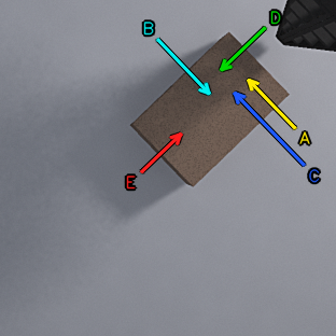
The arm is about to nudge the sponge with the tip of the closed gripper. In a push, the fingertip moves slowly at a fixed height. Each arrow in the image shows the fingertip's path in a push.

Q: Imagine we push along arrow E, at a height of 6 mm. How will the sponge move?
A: It slides along with almost no turn.
